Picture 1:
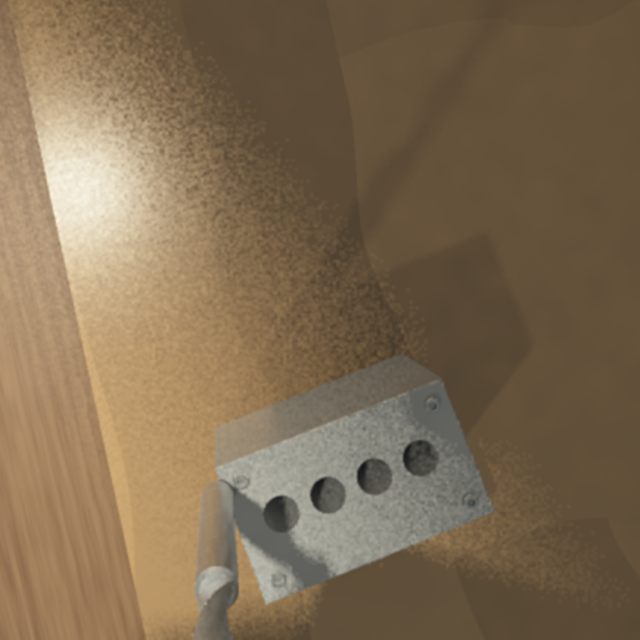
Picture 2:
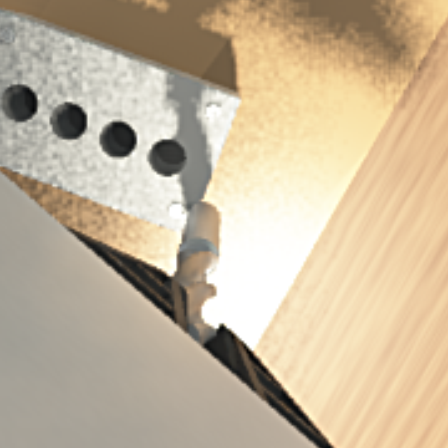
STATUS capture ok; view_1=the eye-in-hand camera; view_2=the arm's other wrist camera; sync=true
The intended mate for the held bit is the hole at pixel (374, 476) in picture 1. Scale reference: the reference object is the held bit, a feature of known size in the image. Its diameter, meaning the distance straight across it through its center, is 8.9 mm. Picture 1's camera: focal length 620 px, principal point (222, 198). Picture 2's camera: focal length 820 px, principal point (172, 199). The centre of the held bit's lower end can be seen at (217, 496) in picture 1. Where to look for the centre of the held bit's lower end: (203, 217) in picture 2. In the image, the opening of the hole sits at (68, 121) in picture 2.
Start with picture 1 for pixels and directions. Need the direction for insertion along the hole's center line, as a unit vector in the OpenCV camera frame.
[-0.01, 0.06, 1.00]
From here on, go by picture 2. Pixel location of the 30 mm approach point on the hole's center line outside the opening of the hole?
(43, 131)
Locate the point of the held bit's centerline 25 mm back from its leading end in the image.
(201, 238)
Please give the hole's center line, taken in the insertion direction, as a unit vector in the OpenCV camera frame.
[0.07, -0.17, 0.98]
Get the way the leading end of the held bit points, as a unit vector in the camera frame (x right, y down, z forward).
[0.07, -0.17, 0.98]
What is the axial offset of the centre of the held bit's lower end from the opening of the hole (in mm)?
1
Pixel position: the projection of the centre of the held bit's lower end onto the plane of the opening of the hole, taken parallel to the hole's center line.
(204, 216)
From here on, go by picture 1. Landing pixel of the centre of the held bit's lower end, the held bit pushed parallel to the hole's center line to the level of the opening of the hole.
(217, 494)
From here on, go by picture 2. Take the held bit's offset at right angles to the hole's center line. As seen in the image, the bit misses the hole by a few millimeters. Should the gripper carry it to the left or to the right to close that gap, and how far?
To the left, 35 mm
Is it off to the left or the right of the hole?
right
